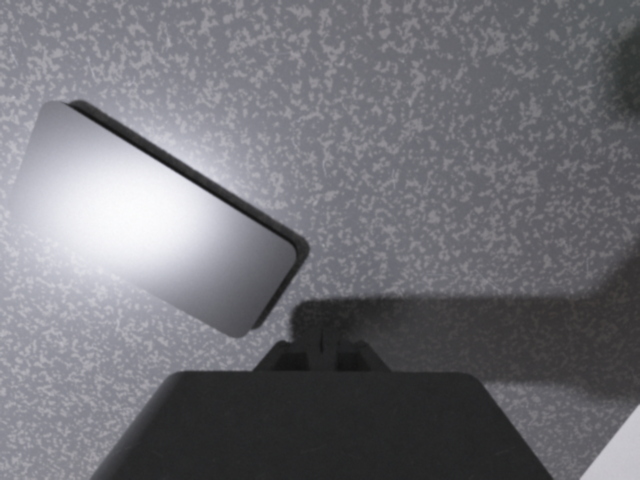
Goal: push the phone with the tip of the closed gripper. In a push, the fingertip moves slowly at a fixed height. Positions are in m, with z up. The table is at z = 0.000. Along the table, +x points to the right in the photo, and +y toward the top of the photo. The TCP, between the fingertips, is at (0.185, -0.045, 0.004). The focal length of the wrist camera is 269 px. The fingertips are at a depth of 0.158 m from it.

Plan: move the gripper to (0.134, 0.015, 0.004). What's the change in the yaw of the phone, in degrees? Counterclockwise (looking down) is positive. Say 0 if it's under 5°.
12
